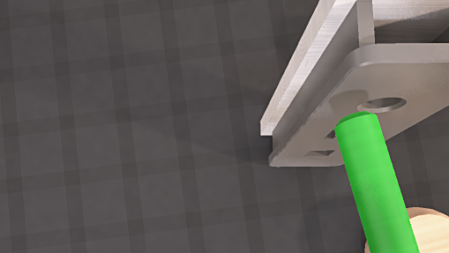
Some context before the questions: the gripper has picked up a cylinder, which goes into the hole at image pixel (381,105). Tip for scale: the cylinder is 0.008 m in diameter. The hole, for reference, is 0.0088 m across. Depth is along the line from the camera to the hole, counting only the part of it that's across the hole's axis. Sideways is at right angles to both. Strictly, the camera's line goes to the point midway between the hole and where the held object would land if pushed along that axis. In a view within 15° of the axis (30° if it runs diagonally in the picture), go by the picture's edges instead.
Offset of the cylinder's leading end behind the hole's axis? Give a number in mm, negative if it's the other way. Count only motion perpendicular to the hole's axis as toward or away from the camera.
-18
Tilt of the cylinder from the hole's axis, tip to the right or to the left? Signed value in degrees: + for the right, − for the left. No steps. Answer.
-12
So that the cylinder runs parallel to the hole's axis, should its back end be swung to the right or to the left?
left
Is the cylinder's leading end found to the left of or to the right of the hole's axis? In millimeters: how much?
6 mm left
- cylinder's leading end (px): [353, 117]
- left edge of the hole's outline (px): [360, 108]
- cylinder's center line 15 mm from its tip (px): [375, 190]
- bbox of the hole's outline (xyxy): [360, 98, 402, 111]
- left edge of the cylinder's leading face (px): [338, 122]
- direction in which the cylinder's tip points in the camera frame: [-0.22, -0.96, 0.17]
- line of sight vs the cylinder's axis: 75°
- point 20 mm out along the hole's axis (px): [387, 190]
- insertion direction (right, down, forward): [-0.01, -0.99, 0.12]
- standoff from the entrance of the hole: 7 mm
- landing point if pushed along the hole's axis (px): [351, 82]
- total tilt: 12°
